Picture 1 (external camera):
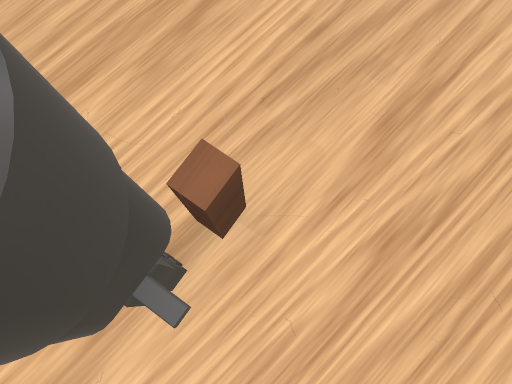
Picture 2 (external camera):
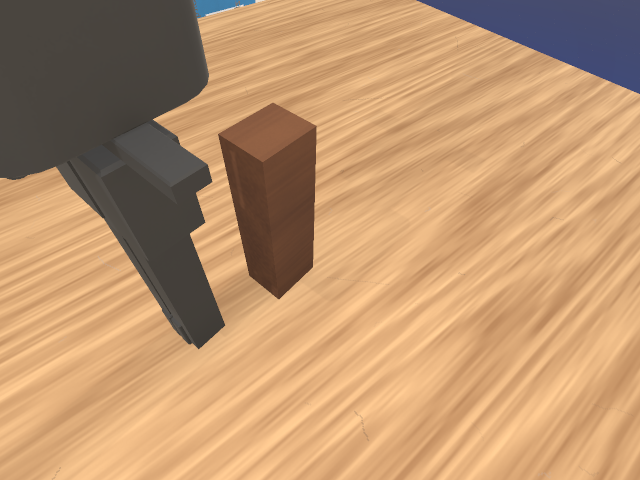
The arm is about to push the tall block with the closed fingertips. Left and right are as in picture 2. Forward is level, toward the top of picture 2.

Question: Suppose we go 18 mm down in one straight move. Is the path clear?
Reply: No
